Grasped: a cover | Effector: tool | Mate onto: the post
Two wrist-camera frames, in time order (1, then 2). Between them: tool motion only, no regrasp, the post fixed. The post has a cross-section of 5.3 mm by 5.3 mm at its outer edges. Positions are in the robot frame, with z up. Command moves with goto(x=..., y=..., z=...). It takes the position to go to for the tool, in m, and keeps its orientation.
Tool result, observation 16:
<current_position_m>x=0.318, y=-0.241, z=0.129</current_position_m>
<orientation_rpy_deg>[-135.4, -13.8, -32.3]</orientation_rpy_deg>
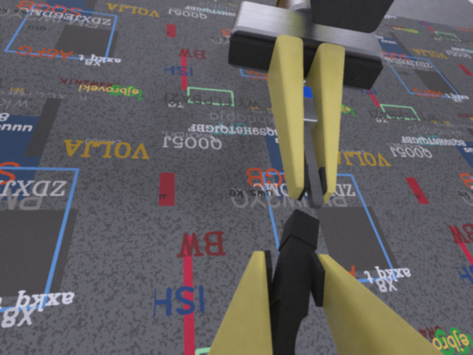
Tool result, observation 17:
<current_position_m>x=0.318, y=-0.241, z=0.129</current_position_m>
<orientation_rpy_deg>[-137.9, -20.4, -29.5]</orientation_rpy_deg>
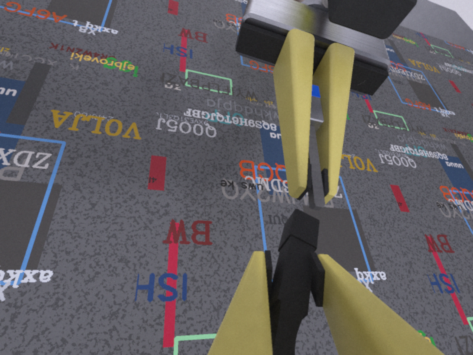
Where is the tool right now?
x=0.318, y=-0.241, z=0.129

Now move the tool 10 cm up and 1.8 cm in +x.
goto(x=0.336, y=-0.241, z=0.229)
